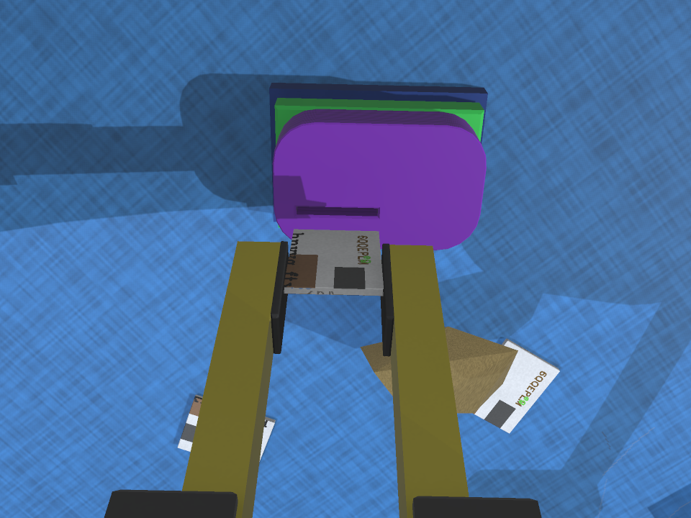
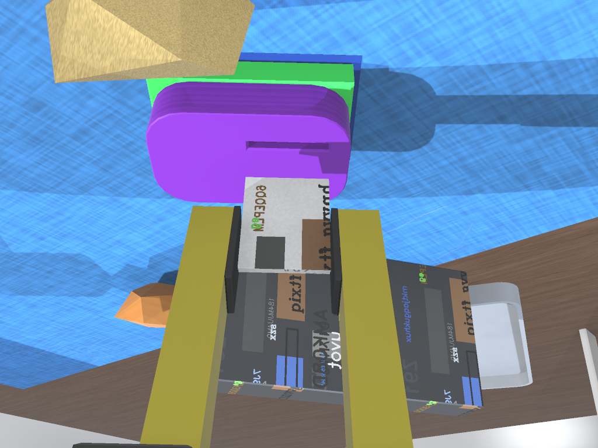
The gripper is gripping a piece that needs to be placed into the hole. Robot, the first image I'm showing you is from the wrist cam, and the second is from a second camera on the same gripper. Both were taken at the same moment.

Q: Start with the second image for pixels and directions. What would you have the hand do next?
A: It's lined up and straight, so guide it straight in.
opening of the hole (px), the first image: (337, 212)
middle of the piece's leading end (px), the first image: (336, 233)
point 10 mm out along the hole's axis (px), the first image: (336, 226)
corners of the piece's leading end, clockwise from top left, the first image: (293, 228), (378, 230), (378, 237), (293, 235)
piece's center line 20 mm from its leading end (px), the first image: (334, 267)
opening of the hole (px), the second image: (288, 146)
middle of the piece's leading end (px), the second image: (287, 179)
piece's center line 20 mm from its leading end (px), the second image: (285, 234)
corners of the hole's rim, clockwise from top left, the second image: (247, 142), (329, 144), (328, 151), (248, 149)
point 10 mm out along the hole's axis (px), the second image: (287, 170)
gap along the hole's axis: 0.0139 m
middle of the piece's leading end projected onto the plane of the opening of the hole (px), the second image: (288, 146)
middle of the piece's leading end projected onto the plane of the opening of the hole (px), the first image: (337, 213)
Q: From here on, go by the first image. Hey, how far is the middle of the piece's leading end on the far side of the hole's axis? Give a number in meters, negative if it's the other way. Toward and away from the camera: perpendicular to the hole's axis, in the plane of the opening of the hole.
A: 0.0003
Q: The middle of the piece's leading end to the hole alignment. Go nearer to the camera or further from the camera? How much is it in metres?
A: nearer, 0.0003 m
